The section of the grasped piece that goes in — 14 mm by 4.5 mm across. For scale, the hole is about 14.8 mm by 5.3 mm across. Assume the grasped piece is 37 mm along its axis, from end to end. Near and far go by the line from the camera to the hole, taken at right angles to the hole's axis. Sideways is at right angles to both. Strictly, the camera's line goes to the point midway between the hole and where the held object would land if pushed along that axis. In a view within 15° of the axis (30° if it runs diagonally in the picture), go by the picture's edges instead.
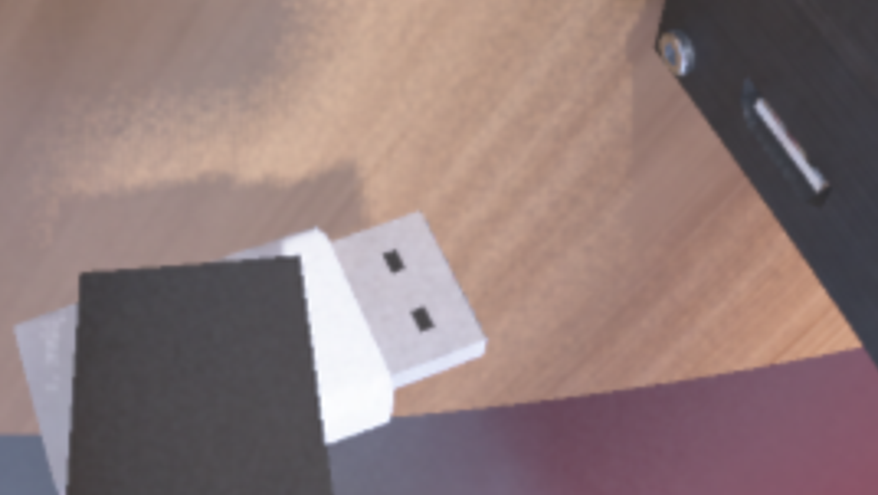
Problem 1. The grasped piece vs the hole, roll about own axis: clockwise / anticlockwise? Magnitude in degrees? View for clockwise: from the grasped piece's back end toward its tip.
0°
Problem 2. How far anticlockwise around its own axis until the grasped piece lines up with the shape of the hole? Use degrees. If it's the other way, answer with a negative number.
0
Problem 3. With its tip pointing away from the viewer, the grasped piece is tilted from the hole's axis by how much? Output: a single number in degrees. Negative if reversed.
0
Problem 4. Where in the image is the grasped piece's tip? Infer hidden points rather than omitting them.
(452, 285)
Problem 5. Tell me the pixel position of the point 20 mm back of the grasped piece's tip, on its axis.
(233, 363)
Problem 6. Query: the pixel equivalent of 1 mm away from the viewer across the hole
5.2
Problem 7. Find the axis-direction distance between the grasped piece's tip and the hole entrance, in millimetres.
35.4
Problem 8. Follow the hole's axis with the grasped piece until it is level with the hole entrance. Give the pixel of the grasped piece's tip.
(782, 145)
